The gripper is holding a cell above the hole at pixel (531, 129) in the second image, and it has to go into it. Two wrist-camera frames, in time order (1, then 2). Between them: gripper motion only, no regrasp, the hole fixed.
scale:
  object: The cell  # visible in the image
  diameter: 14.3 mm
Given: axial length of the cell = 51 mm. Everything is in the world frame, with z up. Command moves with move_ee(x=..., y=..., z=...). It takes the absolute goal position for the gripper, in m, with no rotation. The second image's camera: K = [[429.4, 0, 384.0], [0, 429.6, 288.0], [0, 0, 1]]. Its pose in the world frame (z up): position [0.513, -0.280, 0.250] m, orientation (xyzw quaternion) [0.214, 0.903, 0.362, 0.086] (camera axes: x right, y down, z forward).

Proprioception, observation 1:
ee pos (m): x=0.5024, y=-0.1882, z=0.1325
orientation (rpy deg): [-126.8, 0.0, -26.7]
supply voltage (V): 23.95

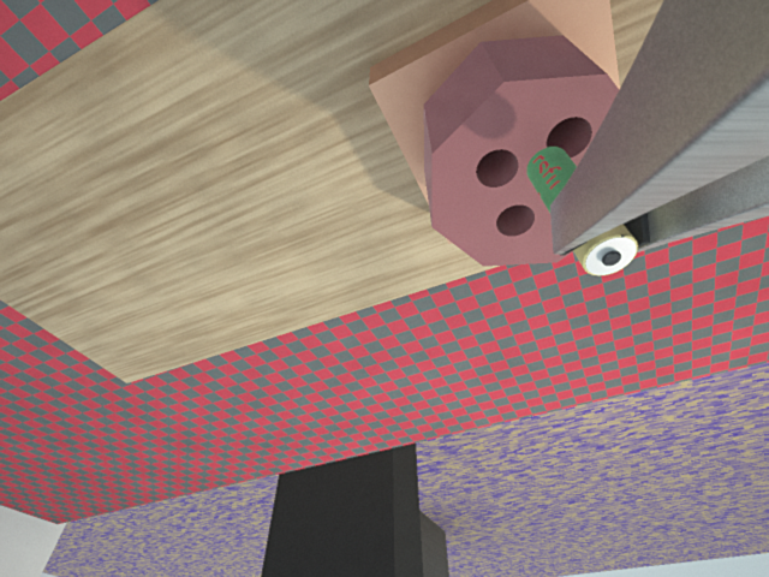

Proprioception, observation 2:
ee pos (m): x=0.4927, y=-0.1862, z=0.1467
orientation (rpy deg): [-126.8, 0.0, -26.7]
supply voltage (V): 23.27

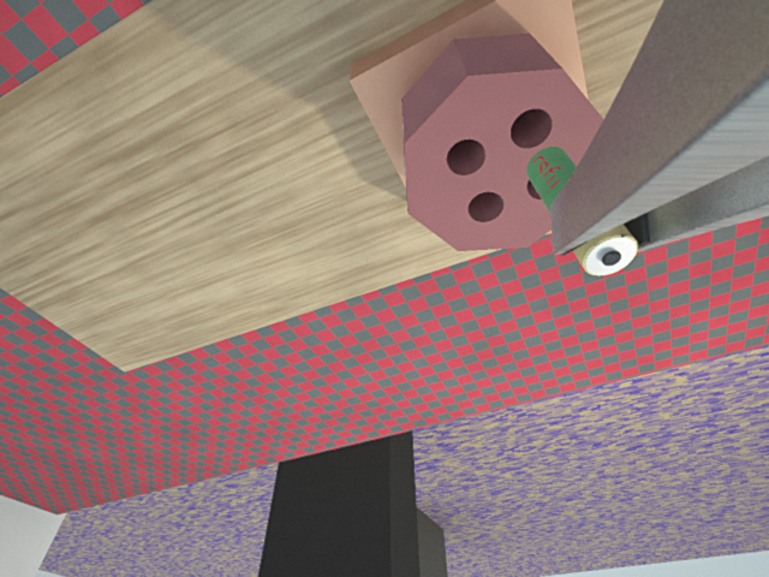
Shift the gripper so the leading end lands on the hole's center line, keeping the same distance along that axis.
move_ee(x=0.4917, y=-0.1885, z=0.1467)
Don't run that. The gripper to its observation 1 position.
move_ee(x=0.5024, y=-0.1882, z=0.1325)
